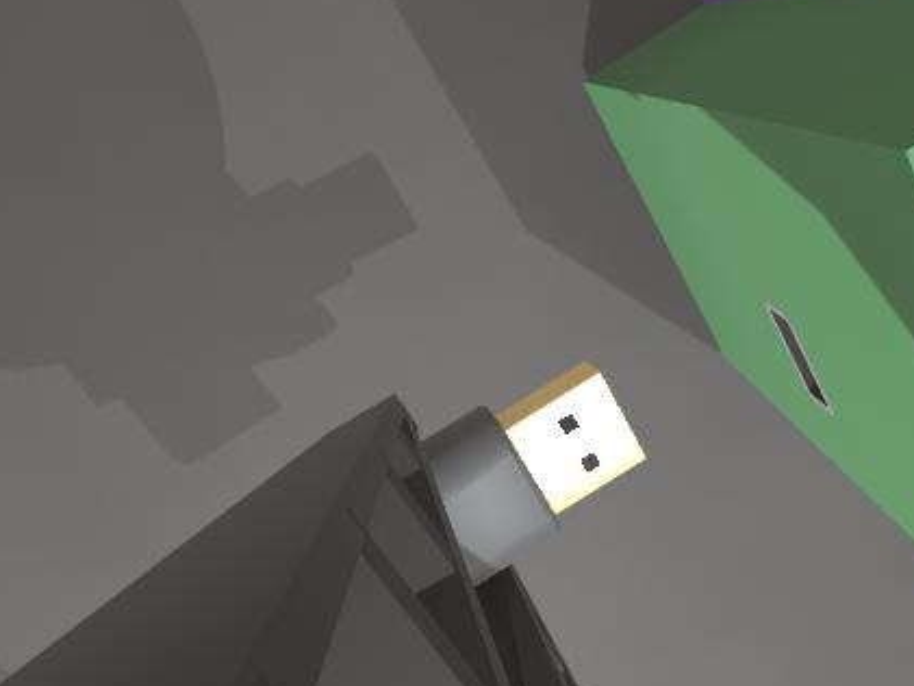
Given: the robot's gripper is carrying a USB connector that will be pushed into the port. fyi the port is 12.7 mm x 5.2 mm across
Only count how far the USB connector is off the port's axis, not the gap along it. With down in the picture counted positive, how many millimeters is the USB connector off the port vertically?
-5 mm

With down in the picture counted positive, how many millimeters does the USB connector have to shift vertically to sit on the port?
5 mm

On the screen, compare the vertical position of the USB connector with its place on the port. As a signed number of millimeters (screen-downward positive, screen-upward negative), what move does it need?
+5 mm

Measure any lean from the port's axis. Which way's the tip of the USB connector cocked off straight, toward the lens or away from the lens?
Away

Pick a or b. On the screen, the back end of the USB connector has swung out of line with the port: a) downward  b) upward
a

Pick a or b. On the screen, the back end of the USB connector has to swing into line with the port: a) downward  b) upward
b

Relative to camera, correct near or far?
Far

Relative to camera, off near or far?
Near

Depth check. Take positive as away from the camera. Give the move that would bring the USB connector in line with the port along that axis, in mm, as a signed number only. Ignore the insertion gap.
+11
